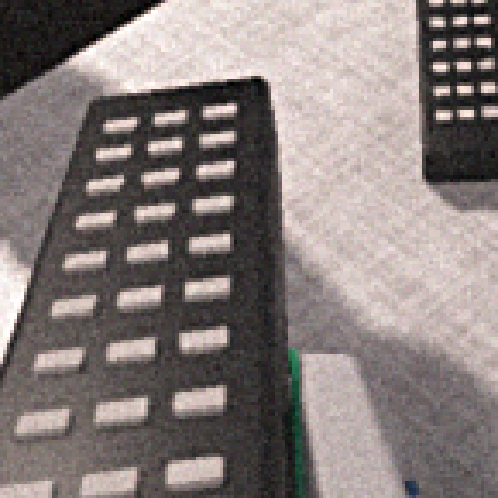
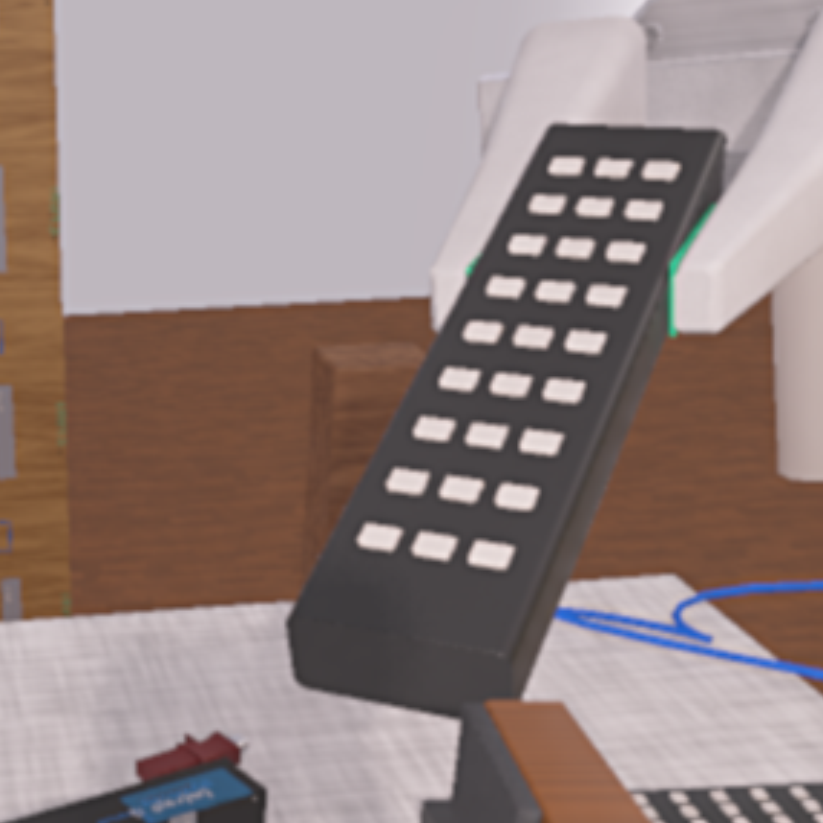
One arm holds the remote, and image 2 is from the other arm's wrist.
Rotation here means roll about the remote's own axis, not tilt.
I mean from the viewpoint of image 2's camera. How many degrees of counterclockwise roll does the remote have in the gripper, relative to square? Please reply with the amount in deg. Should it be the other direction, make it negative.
-7
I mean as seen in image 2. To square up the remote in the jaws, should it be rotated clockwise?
No
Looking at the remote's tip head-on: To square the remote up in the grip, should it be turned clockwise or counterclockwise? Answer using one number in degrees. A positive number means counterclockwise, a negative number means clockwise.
+7
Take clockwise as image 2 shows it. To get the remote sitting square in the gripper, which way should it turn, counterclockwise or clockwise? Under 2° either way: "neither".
Counterclockwise
